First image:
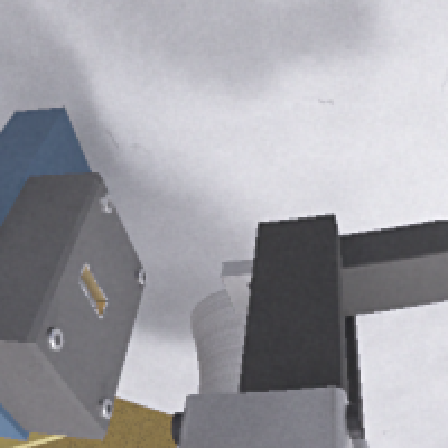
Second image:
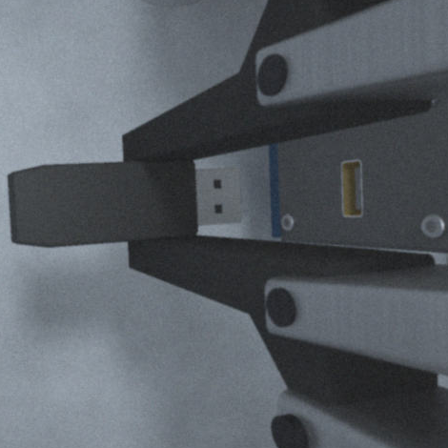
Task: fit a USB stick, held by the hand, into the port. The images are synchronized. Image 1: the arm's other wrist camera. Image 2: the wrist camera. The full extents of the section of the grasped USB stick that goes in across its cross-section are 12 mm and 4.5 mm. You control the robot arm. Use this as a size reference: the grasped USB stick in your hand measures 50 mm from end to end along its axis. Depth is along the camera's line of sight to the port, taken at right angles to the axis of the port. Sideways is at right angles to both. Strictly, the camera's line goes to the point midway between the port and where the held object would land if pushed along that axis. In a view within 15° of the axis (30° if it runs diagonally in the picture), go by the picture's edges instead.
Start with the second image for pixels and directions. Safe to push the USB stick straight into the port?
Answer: Yes. It's lined up and straight, so guide it straight in.
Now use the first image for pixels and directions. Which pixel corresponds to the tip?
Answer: (229, 287)
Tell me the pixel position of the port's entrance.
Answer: (93, 291)
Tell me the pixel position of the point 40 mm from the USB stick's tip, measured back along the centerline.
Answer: (424, 264)
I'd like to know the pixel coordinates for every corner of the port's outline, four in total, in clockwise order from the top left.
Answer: (85, 263), (106, 300), (100, 317), (79, 280)
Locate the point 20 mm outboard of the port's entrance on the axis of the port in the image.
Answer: (178, 289)
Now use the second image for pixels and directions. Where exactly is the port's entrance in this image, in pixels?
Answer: (351, 188)
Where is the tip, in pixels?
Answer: (235, 195)
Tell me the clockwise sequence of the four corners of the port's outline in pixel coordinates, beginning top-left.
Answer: (342, 162), (360, 160), (361, 216), (343, 215)
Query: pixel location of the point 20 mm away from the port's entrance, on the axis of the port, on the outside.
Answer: (278, 193)
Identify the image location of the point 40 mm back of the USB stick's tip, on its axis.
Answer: (60, 205)
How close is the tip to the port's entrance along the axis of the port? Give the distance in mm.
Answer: 30.9 mm
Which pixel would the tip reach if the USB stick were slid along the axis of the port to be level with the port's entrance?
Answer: (352, 188)
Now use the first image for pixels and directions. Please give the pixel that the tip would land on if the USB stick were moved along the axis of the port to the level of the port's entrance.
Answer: (93, 291)
